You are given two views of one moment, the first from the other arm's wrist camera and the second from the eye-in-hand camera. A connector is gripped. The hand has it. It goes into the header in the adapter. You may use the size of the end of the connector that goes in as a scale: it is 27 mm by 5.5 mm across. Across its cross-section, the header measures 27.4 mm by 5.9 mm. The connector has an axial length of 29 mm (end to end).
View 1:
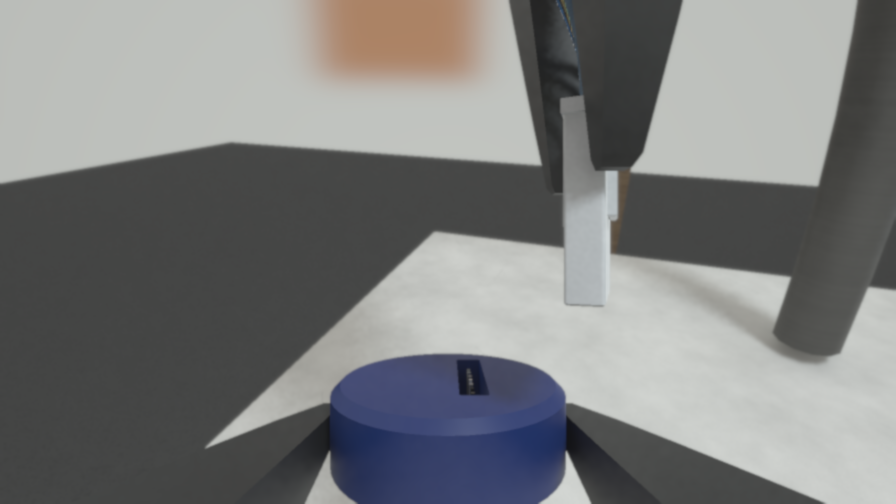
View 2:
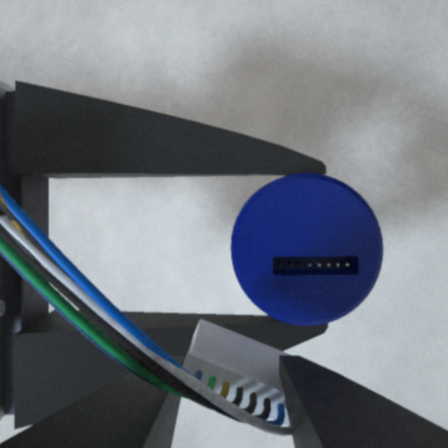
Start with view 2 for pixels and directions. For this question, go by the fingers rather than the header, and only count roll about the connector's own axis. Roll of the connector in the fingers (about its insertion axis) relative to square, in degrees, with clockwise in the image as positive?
22.1°
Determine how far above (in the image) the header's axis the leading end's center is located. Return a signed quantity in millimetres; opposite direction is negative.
-19
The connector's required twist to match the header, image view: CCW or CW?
CCW
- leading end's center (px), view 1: x=590, y=297
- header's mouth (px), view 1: x=470, y=374
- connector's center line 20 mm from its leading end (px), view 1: x=590, y=177
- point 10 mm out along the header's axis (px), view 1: x=470, y=329
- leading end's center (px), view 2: x=242, y=346
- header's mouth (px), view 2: x=315, y=265
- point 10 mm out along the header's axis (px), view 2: x=322, y=270
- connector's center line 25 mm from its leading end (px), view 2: x=245, y=385
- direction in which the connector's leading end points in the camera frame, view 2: [0.00, 0.02, 1.00]
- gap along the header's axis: 20 mm
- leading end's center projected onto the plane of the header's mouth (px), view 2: x=241, y=325
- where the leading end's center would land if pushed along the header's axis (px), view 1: x=590, y=416
